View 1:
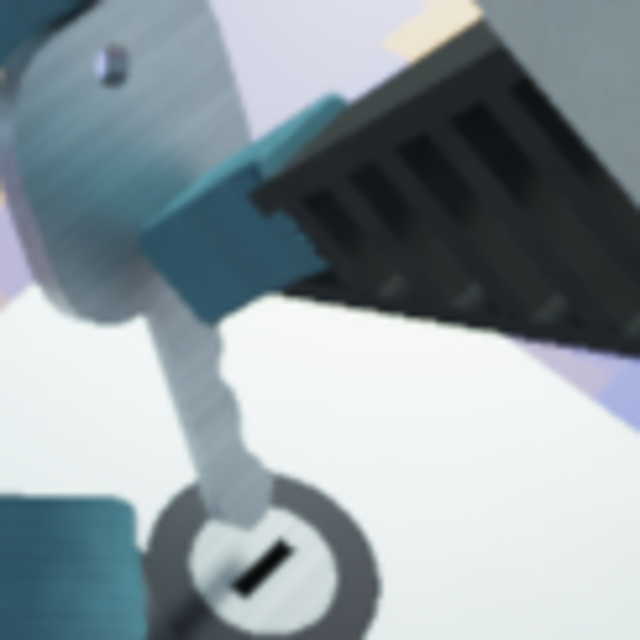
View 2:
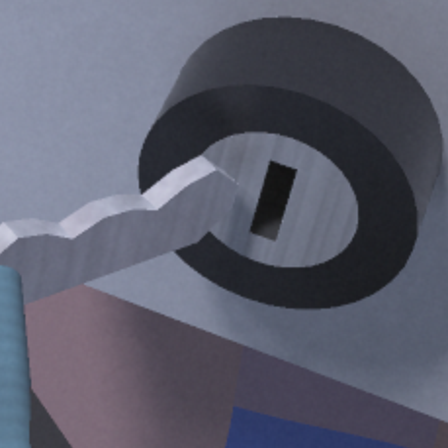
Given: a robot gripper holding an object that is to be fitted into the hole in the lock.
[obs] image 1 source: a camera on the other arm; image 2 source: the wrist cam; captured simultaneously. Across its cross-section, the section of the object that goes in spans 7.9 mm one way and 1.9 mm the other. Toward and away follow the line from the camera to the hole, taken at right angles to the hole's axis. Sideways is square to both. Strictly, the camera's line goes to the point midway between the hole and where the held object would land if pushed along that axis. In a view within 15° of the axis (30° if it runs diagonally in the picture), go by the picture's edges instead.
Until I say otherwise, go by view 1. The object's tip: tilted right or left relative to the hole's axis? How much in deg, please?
32 degrees right

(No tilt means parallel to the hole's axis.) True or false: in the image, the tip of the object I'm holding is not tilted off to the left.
True

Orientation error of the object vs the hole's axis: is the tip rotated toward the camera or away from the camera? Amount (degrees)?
16 degrees toward

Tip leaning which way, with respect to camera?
Toward the camera.

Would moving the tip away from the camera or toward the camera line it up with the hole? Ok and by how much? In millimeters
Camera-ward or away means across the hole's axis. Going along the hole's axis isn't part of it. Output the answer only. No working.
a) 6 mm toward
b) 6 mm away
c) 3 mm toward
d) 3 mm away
c

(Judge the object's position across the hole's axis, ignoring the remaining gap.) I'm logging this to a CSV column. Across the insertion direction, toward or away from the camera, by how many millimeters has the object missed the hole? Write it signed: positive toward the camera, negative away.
-3

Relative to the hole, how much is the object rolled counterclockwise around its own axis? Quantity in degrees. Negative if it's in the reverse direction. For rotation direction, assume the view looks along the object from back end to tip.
1
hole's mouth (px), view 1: [263, 569]
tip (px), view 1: [250, 523]
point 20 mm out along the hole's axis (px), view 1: [308, 459]
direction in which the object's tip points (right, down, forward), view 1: [0.32, 0.85, 0.43]
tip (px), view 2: [228, 188]
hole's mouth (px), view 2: [272, 201]
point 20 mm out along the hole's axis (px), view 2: [201, 366]
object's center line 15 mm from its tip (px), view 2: [78, 240]
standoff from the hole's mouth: 2 mm
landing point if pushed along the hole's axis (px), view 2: [236, 171]
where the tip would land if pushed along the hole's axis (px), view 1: [246, 535]
